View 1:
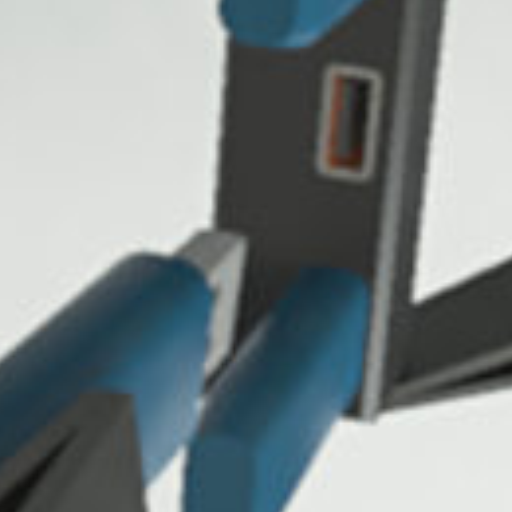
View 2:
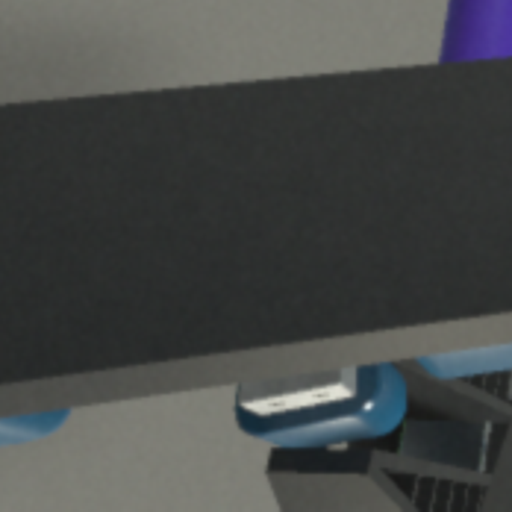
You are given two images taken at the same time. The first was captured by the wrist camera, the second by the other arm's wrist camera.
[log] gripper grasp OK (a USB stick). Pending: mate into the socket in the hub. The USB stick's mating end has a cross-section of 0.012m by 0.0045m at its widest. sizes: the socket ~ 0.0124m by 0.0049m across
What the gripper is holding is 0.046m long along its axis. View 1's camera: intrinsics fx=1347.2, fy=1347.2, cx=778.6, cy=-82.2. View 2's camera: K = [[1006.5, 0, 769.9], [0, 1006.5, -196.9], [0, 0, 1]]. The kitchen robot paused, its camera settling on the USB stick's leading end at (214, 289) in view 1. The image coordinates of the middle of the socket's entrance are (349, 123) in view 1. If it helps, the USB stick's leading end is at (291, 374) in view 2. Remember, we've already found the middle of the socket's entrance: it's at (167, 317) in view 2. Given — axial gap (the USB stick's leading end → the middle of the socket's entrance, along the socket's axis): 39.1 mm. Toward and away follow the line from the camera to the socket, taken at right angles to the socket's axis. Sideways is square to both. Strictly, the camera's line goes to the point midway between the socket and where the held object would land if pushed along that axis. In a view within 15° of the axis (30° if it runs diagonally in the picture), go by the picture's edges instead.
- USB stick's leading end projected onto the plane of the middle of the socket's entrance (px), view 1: (348, 137)

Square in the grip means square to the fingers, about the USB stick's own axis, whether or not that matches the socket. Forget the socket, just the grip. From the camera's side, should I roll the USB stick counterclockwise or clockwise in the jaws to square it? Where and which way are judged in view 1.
counterclockwise

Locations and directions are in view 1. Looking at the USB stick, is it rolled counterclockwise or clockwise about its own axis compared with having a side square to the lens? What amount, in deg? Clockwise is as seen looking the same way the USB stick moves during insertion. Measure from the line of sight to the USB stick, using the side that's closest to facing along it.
counterclockwise, 33°
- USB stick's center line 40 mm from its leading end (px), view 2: (344, 408)
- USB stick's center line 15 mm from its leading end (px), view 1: (136, 369)

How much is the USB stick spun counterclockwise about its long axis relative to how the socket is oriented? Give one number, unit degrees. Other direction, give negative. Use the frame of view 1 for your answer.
-3

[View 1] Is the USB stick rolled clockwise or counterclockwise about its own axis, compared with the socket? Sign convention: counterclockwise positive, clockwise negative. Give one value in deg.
-3
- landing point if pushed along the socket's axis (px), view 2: (188, 315)
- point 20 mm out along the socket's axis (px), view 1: (289, 189)
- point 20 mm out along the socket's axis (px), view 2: (230, 351)
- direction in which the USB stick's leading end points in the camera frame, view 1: [0.02, -0.17, 0.99]

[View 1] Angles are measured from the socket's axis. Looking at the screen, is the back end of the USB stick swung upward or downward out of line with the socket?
upward
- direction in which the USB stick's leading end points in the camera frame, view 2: [0.17, -0.58, -0.79]

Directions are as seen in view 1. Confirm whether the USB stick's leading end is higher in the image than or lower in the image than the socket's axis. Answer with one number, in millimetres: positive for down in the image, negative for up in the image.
2

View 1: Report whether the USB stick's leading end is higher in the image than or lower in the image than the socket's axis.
lower

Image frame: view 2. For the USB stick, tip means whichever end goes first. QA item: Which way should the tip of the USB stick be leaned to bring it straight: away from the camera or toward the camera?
The tip should be leaned 2° away from the camera.

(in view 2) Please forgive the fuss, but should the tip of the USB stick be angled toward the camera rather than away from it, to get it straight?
No

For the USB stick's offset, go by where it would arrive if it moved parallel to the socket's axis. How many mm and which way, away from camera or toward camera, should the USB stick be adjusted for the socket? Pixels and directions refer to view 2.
2 mm away from the camera.

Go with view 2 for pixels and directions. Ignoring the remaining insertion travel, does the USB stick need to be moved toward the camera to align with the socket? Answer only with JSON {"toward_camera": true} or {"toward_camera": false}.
{"toward_camera": false}
